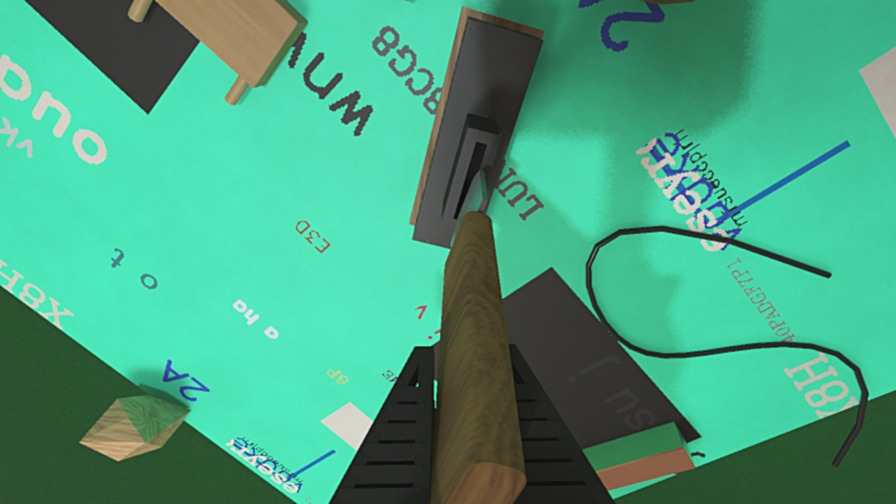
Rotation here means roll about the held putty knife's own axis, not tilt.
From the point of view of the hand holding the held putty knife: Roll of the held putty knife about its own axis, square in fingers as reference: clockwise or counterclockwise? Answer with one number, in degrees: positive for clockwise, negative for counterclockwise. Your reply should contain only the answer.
+21.2
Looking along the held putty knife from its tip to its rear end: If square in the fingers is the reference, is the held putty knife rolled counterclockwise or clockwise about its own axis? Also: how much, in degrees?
Counterclockwise, 21.2°
